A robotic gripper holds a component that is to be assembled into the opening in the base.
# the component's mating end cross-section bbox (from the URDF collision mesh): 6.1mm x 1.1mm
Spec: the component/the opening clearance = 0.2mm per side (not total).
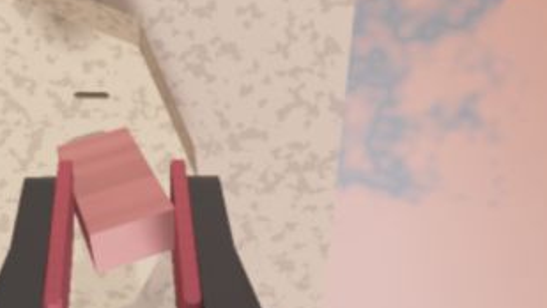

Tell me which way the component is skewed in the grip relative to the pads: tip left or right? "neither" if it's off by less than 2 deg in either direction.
Left

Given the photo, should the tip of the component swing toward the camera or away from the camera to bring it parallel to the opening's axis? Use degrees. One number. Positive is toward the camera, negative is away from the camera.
11

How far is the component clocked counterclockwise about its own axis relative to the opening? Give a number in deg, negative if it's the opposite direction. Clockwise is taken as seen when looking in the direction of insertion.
9

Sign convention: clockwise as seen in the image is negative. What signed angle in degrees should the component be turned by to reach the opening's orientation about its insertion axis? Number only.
-9

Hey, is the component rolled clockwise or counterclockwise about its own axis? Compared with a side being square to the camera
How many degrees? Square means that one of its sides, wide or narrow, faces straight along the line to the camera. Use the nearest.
Clockwise, 14 deg

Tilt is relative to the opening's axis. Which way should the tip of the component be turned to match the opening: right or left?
Right

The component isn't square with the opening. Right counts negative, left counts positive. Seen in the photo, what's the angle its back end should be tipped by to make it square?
15°

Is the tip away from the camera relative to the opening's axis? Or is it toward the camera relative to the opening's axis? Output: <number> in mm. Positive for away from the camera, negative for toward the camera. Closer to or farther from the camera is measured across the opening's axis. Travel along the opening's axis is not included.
0

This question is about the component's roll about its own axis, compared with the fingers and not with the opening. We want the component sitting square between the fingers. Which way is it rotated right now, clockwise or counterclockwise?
Right now it's rotated counterclockwise, by 9°.

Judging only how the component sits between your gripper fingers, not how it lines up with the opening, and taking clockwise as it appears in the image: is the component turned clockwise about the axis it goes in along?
No
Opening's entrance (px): (91, 95)
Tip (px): (87, 136)
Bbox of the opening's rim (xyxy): [73, 91, 109, 99]
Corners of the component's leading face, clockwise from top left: (69, 138), (104, 128), (105, 134), (70, 144)
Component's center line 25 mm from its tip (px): (127, 223)
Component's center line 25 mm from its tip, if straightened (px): (75, 252)
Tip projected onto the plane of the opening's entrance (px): (91, 95)
